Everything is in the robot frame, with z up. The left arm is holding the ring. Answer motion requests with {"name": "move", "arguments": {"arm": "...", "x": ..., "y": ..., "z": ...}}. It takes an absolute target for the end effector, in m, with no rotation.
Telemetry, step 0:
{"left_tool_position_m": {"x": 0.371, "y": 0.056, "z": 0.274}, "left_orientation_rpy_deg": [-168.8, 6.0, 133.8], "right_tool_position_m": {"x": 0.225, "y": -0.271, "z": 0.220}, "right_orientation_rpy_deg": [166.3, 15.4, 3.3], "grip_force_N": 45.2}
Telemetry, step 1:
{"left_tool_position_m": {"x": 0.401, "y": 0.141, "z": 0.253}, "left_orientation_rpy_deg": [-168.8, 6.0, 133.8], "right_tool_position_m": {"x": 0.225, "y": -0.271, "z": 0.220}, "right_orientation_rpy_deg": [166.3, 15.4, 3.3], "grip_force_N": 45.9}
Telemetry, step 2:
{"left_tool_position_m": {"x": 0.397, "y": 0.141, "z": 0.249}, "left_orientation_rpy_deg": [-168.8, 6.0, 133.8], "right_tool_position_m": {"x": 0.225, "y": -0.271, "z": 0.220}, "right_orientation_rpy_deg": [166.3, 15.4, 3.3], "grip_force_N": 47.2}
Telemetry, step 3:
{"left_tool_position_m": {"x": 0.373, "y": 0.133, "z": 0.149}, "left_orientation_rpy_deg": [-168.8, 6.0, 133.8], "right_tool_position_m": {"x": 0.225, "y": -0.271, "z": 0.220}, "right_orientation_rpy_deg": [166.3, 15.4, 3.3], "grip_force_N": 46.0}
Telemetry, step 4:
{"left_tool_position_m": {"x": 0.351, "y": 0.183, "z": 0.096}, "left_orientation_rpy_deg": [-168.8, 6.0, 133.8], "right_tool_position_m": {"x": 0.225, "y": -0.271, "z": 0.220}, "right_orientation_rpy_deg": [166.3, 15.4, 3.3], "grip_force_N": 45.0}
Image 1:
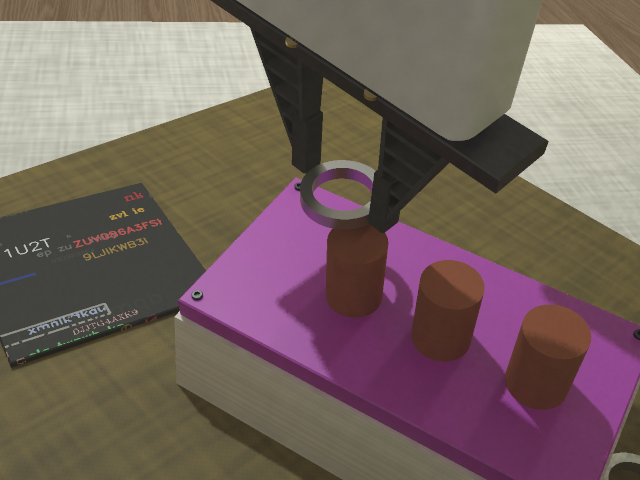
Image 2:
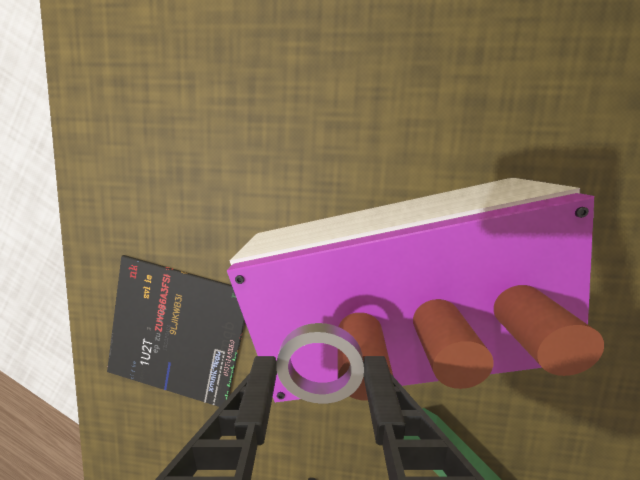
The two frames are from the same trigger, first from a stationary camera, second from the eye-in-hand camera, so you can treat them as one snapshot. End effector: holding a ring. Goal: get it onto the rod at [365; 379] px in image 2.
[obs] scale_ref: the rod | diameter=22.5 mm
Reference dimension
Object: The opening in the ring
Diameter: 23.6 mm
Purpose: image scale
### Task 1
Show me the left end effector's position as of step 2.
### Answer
{"x": 0.397, "y": 0.141, "z": 0.249}

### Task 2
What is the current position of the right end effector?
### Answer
{"x": 0.225, "y": -0.271, "z": 0.220}
